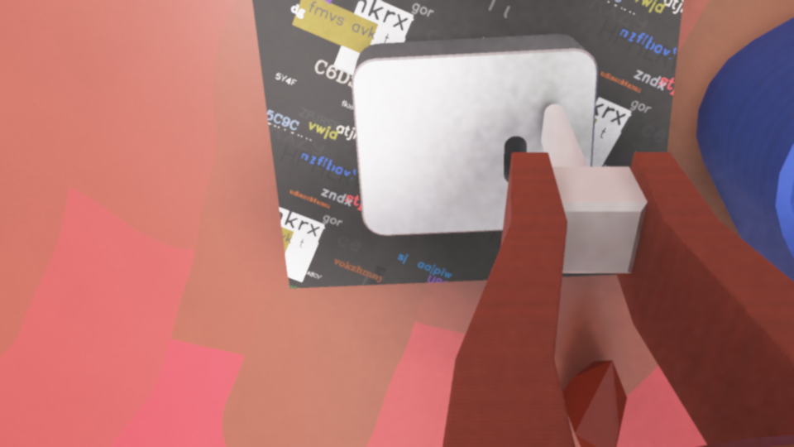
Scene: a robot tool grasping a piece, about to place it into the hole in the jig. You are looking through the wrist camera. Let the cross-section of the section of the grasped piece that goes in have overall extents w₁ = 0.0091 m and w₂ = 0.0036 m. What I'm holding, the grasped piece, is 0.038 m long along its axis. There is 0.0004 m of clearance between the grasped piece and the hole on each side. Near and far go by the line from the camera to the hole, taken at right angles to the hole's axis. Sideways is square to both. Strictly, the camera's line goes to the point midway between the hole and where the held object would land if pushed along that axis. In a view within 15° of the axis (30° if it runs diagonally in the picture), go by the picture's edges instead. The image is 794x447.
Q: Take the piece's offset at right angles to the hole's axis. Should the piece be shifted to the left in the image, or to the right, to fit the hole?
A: It should be shifted to the left.

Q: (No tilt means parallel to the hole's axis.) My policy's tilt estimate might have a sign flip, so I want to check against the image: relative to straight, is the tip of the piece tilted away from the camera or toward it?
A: The tip is tilted toward the camera.

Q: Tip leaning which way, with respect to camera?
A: Toward the camera.

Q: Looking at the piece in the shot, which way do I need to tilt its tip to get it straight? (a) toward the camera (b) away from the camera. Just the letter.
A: b

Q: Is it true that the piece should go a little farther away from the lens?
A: Yes

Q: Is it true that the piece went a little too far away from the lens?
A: No

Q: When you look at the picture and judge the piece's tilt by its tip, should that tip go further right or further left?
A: The tip should go further left.

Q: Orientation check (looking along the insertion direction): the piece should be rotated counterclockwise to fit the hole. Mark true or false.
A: True

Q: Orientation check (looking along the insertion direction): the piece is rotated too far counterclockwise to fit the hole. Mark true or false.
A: False
